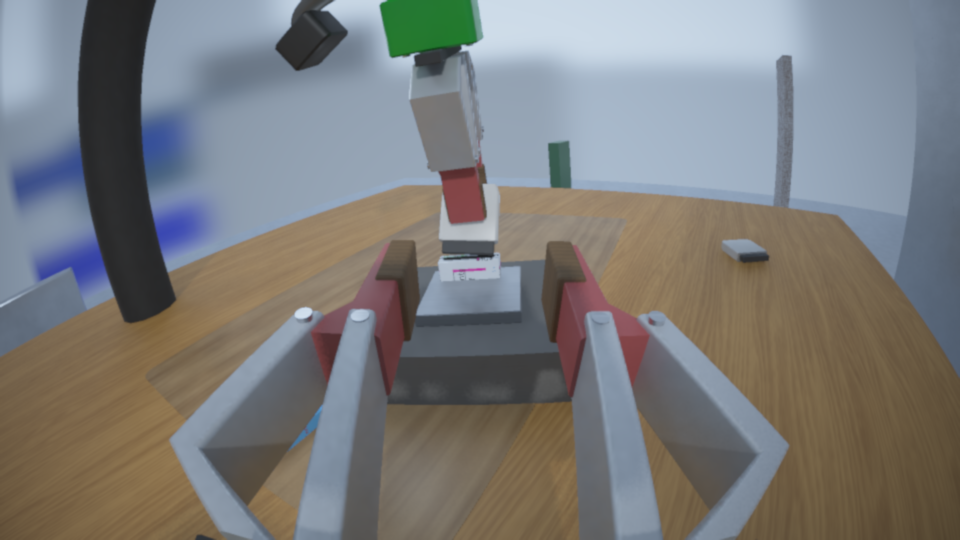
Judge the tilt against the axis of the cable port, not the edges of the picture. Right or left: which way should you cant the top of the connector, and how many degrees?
Left, 9.5 degrees
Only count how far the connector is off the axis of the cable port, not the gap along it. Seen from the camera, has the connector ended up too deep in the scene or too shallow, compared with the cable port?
Too shallow
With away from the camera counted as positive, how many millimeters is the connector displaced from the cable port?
-7 mm
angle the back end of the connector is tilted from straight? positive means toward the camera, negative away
-32.2°
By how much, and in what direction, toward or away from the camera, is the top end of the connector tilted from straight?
32.2° away from the camera
